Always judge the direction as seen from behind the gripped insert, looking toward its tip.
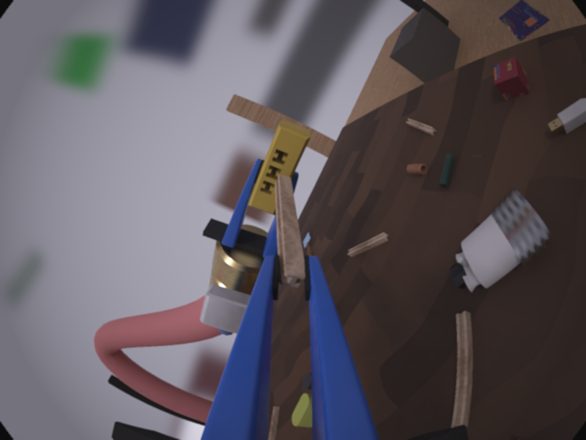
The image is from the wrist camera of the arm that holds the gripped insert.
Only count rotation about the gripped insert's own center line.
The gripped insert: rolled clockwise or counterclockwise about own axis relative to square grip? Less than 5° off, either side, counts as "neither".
clockwise
